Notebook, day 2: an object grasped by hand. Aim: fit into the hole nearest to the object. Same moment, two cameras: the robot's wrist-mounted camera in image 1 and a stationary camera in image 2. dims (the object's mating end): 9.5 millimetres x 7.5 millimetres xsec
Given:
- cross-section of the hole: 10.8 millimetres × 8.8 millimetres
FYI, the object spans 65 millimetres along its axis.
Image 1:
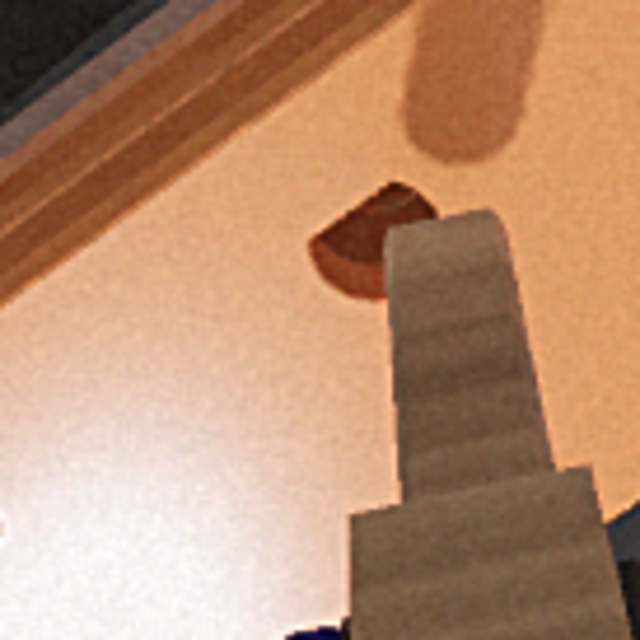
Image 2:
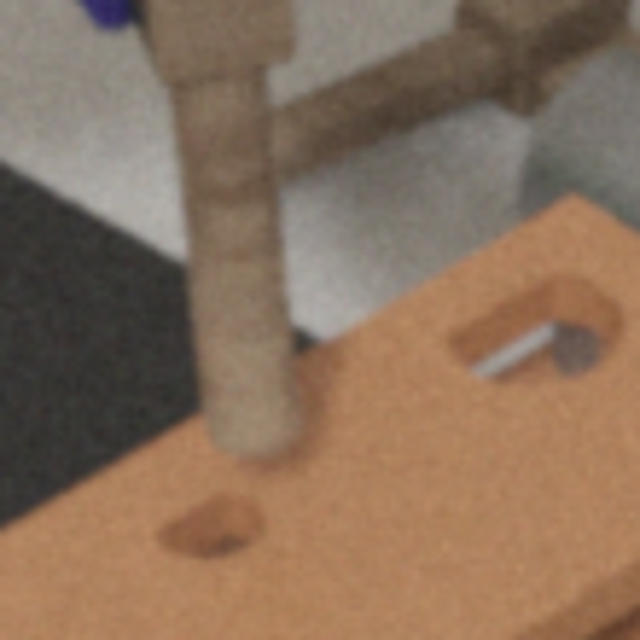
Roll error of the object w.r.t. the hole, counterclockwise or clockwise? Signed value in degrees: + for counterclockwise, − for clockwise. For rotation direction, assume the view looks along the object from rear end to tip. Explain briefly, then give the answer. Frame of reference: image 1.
Across its tip, its midline runs from (394, 256) to (498, 234)
Matched to the hole, that would run from (404, 276) to (488, 215)
So it's rolled about 26° clockwise
Answer: -26
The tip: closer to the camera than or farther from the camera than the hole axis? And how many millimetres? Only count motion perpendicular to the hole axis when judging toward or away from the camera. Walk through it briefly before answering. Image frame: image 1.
Image 1: tip at (446, 245), hole at (376, 240)
Image 2: tip at (254, 434), hole at (210, 523)
Let g be the gap along the axis, d the offset away from image 1's camera, and s the offset to the right in image 1
s ≈ 5.4 mm
In image 1 it looks 0.7 mm out along the axis: 0.46 g + 0.89 d - 0.03 s = 0.7
In image 2 it looks 8.2 mm out along the axis: 0.77 g - 0.64 d + 0.02 s = 8.2
Solving: g = 7.9 mm, d = -3.1 mm
Answer: 3.1 mm closer
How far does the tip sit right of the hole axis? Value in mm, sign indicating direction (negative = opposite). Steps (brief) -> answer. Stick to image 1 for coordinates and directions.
Tip at (446, 245), hole at (376, 240)
Gap along the axis ≈ 7.9 mm
Pushed straight in, it lands at (440, 199)
Its miss has a component of 67.4 px right
Scale that way ≈ 12.52 px/mm
Offset = 67.4 / 12.52 = 5.4 mm
Answer: +5.4
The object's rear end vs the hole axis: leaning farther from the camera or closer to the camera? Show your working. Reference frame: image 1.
Tip at (446, 245)
30 mm back along its center line: (473, 446)
If it were straight, that would be at (472, 470)
The difference has a component of 23.4 px closer to the camera
At about 13.69 px/mm, that's 23.4 / 13.69 = 1.7 mm
Its rear end leans asin(1.7 / 30) = 3° that way, so its tip points farther from the camera
Answer: closer
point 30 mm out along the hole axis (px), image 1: (387, 450)
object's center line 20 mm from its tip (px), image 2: (236, 265)
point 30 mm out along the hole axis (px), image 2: (183, 281)
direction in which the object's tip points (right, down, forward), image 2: [0.10, 0.71, 0.70]
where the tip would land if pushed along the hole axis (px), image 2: (260, 495)
